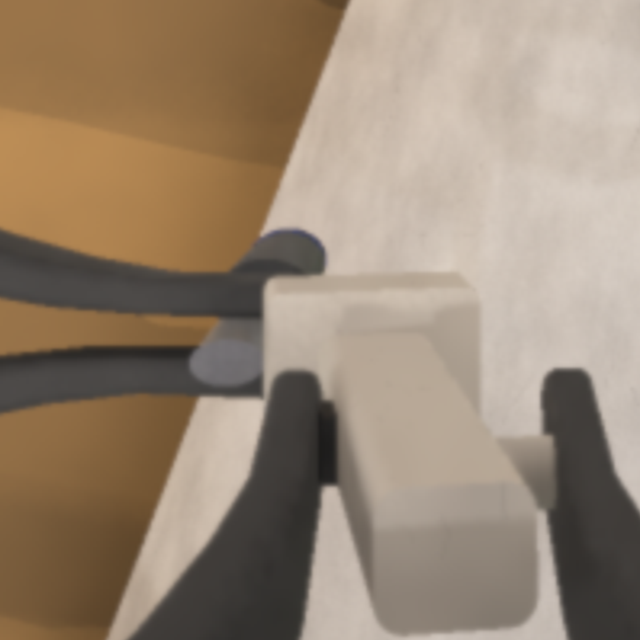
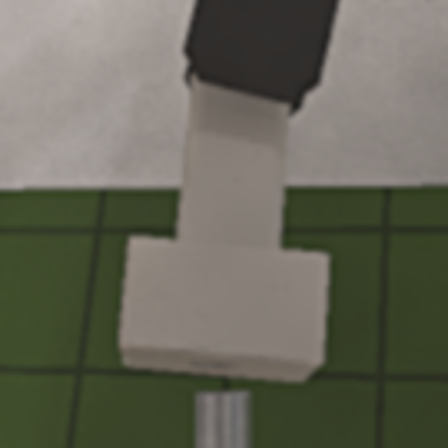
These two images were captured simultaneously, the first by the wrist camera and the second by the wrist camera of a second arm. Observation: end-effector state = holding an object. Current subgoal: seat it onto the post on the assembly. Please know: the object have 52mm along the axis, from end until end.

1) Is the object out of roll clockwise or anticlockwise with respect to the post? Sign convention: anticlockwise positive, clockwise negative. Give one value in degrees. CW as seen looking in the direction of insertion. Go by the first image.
0

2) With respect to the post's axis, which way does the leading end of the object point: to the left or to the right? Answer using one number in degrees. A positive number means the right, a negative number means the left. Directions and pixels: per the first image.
-6

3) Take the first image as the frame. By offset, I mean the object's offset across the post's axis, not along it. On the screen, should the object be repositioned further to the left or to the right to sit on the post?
It should be repositioned further to the left.

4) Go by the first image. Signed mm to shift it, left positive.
13 mm

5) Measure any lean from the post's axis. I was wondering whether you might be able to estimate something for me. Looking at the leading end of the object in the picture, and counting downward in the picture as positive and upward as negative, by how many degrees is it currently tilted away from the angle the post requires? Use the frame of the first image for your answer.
-5°

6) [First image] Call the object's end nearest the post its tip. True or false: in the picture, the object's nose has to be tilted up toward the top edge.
False
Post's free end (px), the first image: (227, 362)
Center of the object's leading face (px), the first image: (365, 360)
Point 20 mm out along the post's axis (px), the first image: (207, 396)
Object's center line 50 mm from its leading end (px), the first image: (451, 548)
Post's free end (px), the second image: (223, 393)
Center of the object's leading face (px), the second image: (217, 366)
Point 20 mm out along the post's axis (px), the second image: (220, 127)
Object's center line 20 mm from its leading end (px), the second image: (236, 131)
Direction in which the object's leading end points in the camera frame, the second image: [-0.08, 0.95, -0.31]
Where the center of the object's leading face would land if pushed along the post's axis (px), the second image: (217, 387)
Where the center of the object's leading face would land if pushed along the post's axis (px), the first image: (364, 358)
